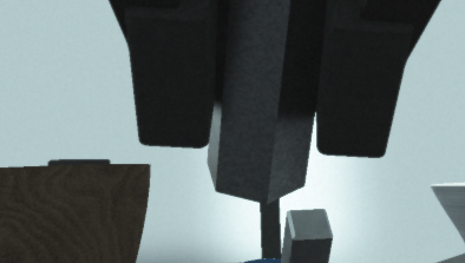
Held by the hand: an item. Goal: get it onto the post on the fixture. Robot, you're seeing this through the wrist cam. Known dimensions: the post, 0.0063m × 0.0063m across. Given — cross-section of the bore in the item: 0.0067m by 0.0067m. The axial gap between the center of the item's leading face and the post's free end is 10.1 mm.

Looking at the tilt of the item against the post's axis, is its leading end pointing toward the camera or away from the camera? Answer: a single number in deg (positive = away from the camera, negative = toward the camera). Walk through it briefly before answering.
Leading end at x=255, y=176
20 mm back along its center line: x=268, y=46
If it were straight, that would be at x=264, y=56
The difference has a component of 12.4 px away from the camera
At about 4.05 px/mm, that's 12.4 / 4.05 = 3.1 mm
Its rear end leans asin(3.1 / 20) = 9° that way, so its leading end points toward the camera
Final answer: -9

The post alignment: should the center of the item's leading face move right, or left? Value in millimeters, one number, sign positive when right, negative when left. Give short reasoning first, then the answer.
Leading end at x=255, y=176, post at x=309, y=221
Gap along the axis ≈ 10.1 mm
Pushed straight on, it lands at x=251, y=226
Its miss has a component of 57.6 px left
Scale that way ≈ 6.59 px/mm
Offset = 57.6 / 6.59 = 8.7 mm
Final answer: 8.7

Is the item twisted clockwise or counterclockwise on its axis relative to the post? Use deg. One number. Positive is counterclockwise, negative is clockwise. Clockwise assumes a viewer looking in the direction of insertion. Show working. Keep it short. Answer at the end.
Across its leading end, its midline runs from x=210, y=178 to x=297, y=174
Matched to the post, that would run from x=210, y=176 to x=298, y=176
So it's rolled about 5° counterclockwise
Final answer: 5
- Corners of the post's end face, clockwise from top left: x=289, y=210, x=323, y=208, x=330, y=233, x=295, y=235
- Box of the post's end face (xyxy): [289, 208, 330, 235]
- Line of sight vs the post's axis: 46 degrees
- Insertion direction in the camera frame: [-0.09, 0.82, 0.56]
